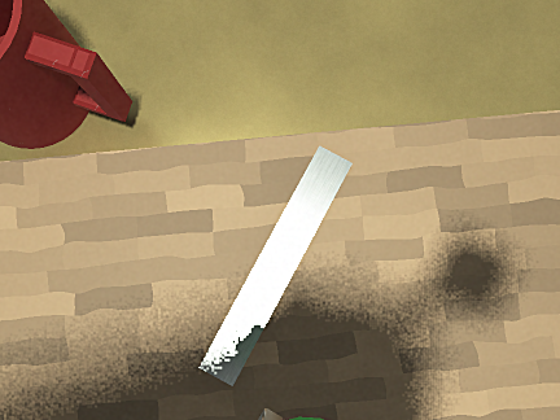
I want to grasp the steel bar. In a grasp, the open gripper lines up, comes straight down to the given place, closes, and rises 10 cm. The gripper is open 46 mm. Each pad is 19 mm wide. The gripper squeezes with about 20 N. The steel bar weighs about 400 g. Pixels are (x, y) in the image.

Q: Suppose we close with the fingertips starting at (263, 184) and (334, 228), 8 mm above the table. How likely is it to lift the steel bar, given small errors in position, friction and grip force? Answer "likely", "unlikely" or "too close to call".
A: likely
